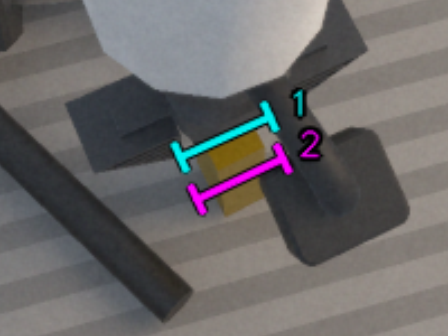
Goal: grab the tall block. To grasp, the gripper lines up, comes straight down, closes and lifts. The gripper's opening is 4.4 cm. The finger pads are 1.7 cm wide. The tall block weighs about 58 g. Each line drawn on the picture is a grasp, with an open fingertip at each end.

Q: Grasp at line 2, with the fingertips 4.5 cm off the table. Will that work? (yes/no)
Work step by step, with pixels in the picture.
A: Open fingertips: [197, 199] and [282, 158]
Way in: clear.
The fingers overlap it by 4.9 cm from their tips.
Width at the pads: 2.2 cm
Once gripped, the pads press on it head-on.
Weight: about 58 g
Center of mass: [228, 156], 1.2 cm horizontally from the middle of where it's gripped
The pads can hold that.
Answer: yes
